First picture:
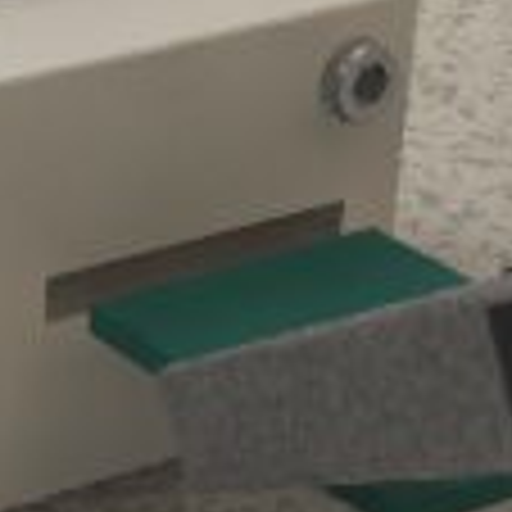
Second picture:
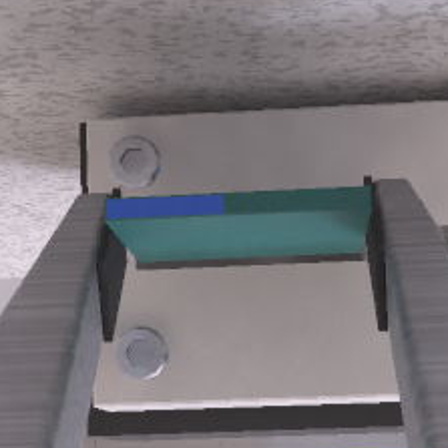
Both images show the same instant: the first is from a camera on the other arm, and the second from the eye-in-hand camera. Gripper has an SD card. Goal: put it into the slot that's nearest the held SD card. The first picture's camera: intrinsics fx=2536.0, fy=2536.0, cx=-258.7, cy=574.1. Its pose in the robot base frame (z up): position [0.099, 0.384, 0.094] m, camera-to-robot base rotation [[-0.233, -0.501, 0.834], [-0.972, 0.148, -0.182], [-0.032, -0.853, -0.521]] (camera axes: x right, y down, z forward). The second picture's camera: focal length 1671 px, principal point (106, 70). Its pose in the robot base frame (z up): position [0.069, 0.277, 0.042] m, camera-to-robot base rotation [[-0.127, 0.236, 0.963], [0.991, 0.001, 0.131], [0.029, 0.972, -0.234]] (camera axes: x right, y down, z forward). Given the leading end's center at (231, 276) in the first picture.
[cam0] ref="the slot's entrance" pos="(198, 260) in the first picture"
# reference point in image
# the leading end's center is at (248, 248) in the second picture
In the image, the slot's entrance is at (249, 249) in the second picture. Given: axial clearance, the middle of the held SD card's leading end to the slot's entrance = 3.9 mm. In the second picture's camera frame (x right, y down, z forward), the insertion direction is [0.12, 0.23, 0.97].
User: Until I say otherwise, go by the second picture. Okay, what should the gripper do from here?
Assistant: It's lined up and straight, so slide it straight in.
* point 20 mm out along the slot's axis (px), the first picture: (385, 371)
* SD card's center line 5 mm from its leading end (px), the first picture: (276, 303)
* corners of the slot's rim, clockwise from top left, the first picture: (46, 278), (344, 199), (340, 244), (45, 324)
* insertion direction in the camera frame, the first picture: [-0.46, -0.45, 0.76]
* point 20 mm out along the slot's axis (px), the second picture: (242, 224)
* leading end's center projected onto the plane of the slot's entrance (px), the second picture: (250, 252)
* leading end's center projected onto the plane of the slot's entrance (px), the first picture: (198, 257)
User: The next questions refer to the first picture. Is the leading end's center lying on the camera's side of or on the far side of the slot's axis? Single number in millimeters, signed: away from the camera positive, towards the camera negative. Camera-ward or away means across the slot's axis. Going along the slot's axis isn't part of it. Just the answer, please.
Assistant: -0.2
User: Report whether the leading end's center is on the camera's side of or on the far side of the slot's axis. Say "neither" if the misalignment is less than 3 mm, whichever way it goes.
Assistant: neither
